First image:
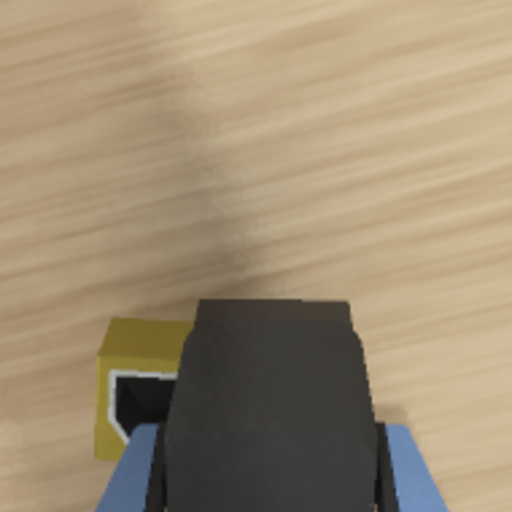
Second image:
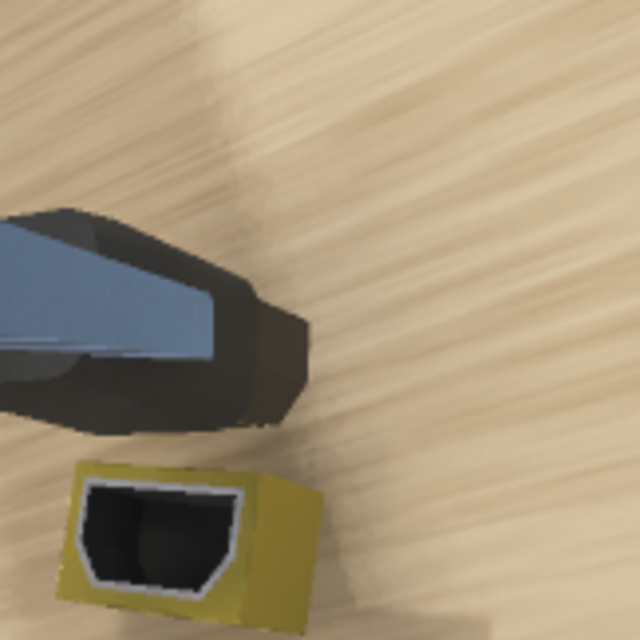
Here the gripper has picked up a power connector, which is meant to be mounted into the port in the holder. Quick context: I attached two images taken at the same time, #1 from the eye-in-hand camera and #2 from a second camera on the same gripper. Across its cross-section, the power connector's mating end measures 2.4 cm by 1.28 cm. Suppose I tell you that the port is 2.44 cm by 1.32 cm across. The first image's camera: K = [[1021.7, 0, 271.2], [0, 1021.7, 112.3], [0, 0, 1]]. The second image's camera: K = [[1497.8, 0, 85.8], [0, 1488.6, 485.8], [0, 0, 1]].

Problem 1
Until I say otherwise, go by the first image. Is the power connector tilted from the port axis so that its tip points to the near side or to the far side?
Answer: near side
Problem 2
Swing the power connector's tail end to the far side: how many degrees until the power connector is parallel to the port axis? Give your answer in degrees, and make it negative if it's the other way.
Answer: -2
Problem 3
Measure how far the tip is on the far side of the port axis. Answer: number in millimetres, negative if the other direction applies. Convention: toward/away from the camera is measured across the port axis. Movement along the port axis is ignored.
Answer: -20
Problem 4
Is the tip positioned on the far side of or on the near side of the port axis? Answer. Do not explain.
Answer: near side
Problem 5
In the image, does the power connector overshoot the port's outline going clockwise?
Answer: No.
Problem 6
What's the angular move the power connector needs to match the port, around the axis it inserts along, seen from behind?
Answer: 4 degrees clockwise
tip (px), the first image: [273, 335]
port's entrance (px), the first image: [184, 414]
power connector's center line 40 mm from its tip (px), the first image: [271, 479]
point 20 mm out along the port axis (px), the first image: [173, 477]
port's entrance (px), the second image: [153, 537]
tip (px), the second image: [224, 379]
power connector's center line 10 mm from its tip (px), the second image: [179, 363]
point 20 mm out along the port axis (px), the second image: [62, 515]
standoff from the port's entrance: 10 mm
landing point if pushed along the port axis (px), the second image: [264, 395]
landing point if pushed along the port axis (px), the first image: [273, 311]
